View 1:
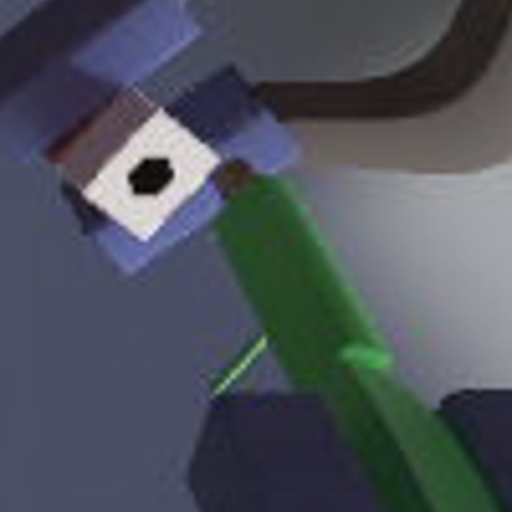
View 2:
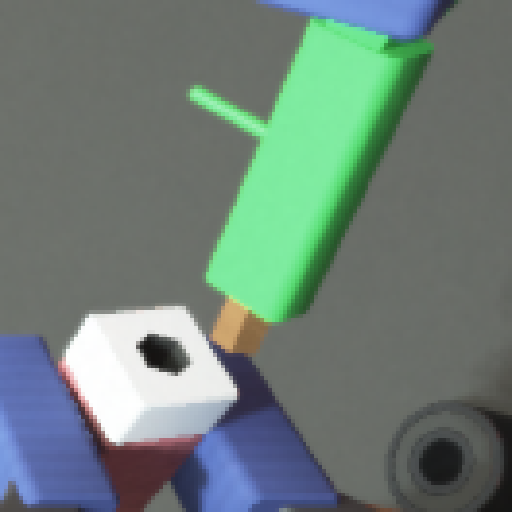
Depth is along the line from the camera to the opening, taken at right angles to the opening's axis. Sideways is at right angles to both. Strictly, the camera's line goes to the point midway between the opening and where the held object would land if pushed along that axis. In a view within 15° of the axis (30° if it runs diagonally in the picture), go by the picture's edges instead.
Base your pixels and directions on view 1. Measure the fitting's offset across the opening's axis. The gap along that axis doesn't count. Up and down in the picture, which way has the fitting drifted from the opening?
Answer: Up
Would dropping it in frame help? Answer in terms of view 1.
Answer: Yes
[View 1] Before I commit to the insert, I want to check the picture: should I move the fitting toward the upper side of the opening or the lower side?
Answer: Move it toward the lower side in the picture.
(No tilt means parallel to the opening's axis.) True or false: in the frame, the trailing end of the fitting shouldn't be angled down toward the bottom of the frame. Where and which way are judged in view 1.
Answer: True
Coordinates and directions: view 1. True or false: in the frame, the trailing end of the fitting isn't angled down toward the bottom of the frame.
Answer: False
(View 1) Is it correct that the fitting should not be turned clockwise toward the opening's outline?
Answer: No
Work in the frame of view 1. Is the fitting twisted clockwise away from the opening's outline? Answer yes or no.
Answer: No
